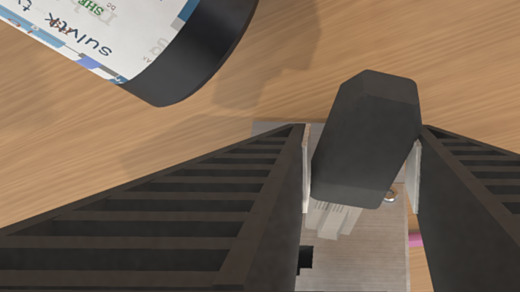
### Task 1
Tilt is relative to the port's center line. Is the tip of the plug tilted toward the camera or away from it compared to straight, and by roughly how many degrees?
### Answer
Toward the camera, 6°
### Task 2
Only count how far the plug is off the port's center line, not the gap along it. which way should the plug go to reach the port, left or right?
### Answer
left
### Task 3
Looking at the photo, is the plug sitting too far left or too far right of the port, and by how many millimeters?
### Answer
Too far right, 10 mm
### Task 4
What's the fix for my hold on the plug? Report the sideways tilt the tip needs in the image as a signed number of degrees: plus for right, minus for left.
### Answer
17°
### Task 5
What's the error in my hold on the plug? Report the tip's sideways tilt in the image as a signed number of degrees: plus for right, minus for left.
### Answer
-17°
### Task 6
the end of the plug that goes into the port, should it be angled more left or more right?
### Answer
right
